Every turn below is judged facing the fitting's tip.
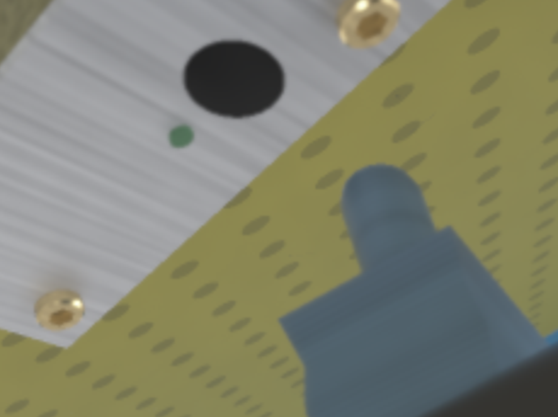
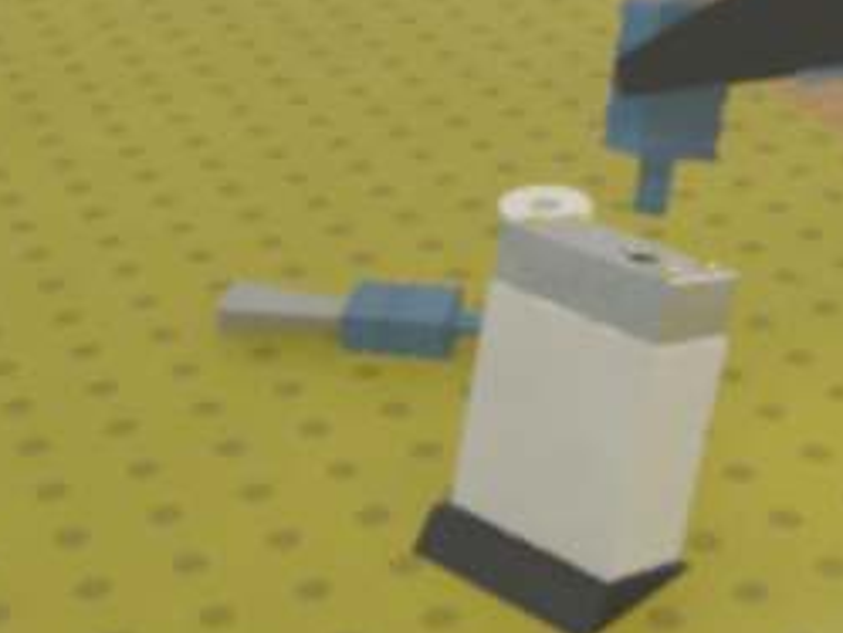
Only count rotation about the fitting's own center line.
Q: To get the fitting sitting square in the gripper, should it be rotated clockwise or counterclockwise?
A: Clockwise
